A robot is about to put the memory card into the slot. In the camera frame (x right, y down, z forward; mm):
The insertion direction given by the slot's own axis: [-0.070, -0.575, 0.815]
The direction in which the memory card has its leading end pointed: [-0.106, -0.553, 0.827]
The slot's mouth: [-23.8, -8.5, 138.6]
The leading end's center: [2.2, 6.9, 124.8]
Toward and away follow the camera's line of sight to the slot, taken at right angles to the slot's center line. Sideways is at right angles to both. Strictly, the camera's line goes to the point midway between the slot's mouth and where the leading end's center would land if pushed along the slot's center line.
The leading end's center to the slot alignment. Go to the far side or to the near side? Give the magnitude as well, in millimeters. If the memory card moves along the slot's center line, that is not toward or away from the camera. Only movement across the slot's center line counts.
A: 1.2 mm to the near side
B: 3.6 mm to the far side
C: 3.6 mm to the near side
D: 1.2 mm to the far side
C
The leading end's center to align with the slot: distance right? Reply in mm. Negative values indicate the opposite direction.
-24.7
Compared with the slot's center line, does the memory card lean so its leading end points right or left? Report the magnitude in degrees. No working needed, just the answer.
2° left
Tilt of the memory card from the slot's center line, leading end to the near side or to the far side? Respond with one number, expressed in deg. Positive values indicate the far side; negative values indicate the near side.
2
